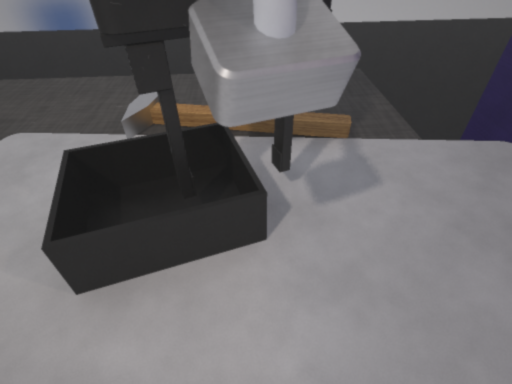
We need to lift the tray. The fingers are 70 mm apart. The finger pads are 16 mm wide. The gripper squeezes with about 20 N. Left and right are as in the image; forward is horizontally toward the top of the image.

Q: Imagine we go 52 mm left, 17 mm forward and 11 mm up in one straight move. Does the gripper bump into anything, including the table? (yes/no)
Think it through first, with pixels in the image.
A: Path of the gripper's tip: (236, 178) to (174, 156)
Height above the table: 25 mm to 36 mm
After 35 mm, a finger hits the tray at (232, 134).
Answer: yes
